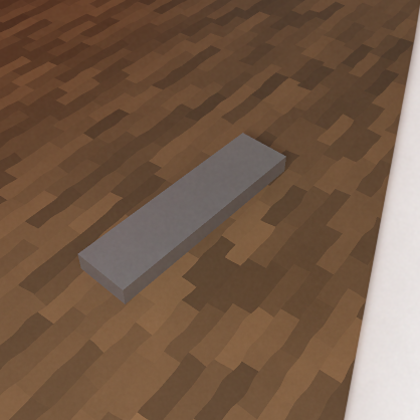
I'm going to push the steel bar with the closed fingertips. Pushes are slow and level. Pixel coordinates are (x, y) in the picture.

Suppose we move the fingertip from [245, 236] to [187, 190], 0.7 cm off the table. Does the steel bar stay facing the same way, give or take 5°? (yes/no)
no

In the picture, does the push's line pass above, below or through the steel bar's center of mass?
Above it

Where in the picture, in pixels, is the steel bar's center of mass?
[190, 208]

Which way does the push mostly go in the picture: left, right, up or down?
left
